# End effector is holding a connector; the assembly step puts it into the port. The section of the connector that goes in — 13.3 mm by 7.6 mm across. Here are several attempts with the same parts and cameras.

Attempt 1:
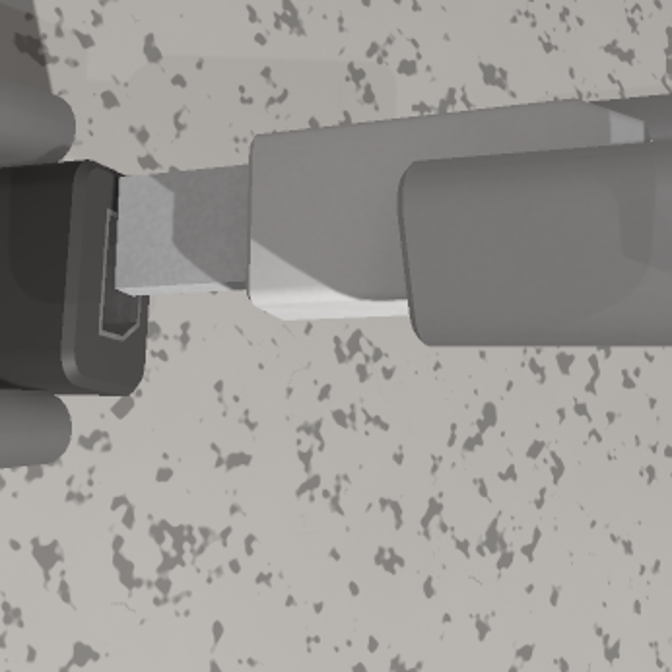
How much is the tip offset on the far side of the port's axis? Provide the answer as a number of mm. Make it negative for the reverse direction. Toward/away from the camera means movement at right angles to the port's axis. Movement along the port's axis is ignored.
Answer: +1
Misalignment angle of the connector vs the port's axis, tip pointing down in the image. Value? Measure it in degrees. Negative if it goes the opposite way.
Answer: +1
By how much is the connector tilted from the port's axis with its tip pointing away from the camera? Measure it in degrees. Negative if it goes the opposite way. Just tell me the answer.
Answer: -5
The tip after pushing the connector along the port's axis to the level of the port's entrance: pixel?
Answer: (125,240)

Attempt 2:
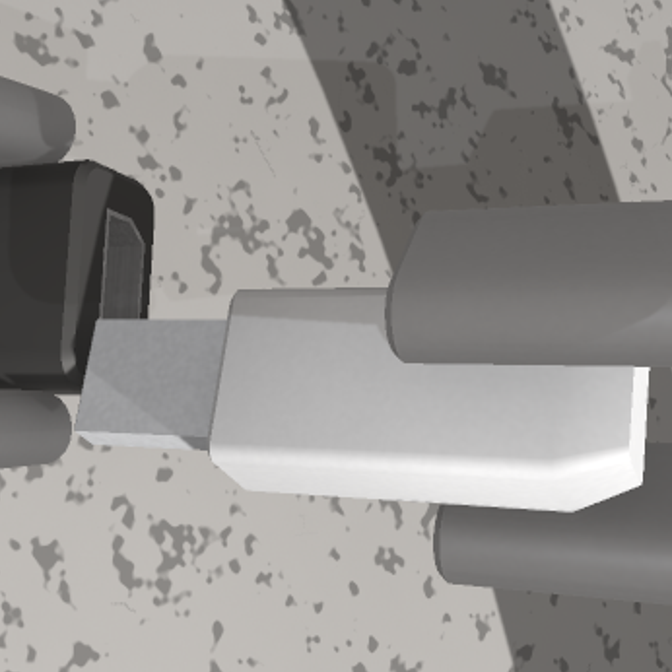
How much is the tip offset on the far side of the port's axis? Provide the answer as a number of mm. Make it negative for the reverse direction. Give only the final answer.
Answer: -8
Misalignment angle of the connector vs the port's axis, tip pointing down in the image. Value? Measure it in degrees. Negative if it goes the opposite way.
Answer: -1
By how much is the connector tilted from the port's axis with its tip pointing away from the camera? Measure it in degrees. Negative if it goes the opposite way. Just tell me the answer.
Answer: -3
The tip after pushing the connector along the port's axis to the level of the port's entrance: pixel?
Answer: (89,386)

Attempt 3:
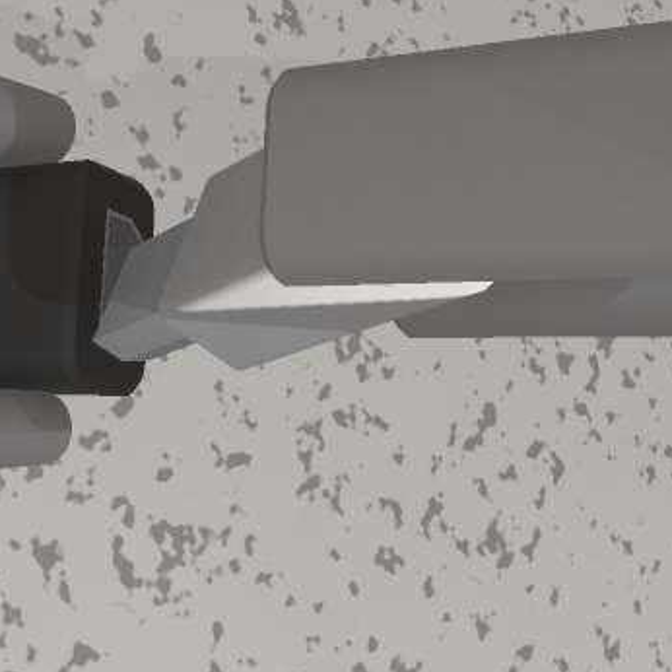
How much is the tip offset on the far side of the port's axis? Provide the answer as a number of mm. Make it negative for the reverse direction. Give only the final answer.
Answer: -1
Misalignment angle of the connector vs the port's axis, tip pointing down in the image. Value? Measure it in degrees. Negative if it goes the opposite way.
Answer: +14
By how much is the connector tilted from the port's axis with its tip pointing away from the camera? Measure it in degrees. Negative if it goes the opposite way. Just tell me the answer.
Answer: +24
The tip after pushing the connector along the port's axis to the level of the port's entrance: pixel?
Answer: (119,311)

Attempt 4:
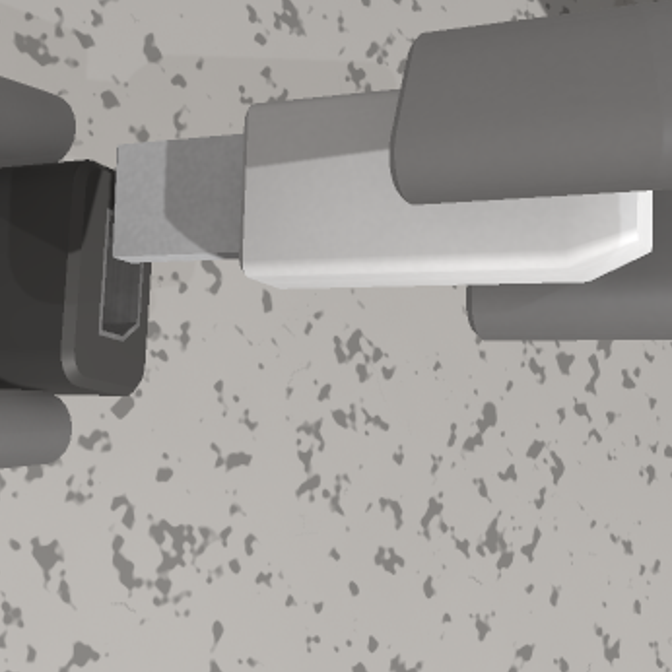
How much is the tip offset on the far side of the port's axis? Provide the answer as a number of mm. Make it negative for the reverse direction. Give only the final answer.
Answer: +1
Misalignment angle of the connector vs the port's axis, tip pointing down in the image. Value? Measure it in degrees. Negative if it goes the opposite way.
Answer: 0
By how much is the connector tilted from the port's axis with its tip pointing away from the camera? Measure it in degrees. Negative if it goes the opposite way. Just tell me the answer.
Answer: -2
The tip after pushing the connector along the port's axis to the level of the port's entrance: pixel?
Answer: (124,207)

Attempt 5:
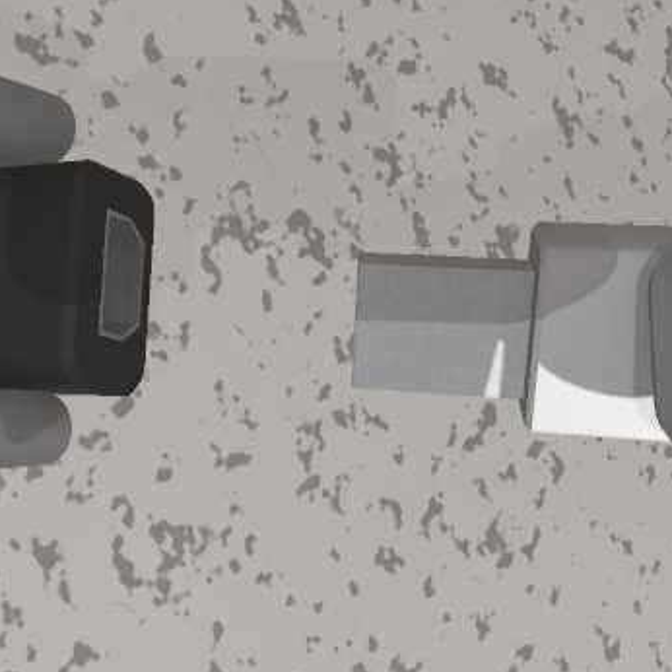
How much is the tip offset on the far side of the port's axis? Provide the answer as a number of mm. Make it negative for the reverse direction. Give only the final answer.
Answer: -3
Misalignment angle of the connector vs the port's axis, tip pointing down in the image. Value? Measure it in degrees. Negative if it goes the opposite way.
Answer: -4
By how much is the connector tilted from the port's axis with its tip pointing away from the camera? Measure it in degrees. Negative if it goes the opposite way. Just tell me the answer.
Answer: -20
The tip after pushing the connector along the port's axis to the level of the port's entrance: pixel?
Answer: (109,319)

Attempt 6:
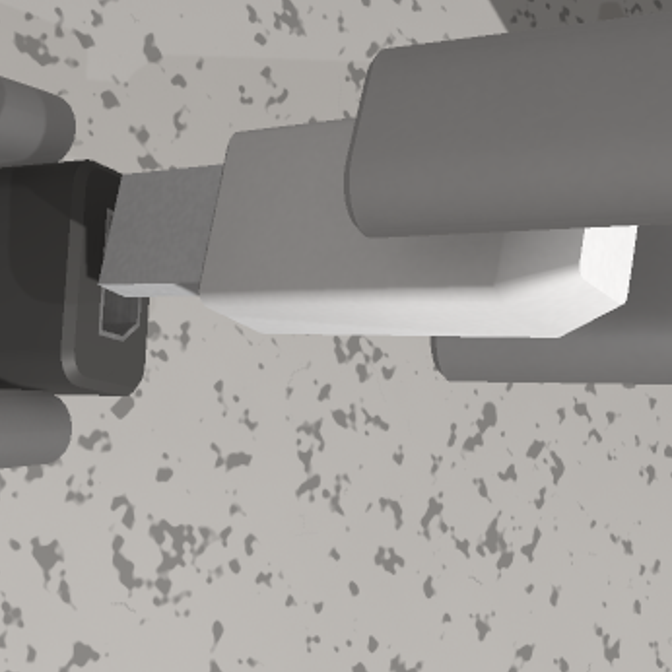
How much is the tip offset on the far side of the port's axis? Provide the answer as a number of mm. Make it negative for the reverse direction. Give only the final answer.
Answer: -3
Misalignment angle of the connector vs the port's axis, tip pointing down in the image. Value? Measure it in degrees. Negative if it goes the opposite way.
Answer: 0
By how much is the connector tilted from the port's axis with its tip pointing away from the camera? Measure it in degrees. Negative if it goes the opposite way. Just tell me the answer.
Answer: +13
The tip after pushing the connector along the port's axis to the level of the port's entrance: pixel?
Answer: (108,241)

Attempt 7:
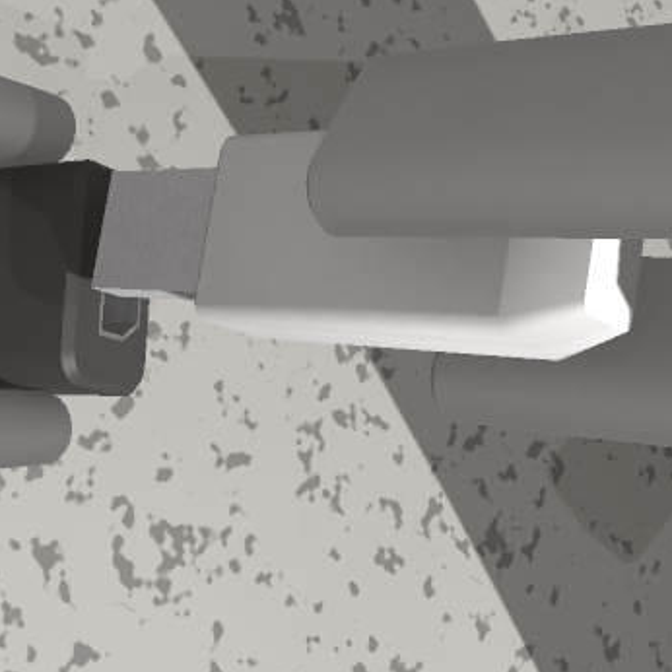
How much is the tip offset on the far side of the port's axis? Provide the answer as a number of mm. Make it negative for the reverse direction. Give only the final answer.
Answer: -6
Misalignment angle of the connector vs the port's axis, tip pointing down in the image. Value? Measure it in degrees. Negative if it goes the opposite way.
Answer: -3
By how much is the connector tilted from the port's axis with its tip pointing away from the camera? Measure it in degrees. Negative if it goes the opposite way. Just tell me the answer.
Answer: +13
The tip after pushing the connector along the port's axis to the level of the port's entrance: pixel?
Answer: (93,239)
